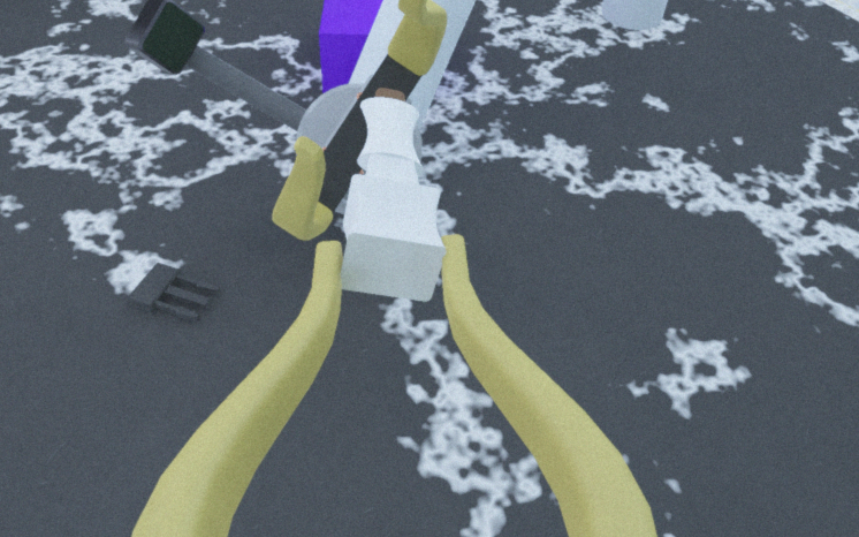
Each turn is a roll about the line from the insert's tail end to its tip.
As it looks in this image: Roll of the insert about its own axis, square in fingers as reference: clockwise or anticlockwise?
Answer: clockwise
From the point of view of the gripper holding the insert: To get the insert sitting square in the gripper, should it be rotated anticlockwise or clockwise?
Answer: anticlockwise
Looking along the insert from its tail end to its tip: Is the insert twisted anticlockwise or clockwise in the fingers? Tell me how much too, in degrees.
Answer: clockwise, 15°
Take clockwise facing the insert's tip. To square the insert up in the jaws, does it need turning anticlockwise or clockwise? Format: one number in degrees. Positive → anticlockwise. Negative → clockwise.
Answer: -15
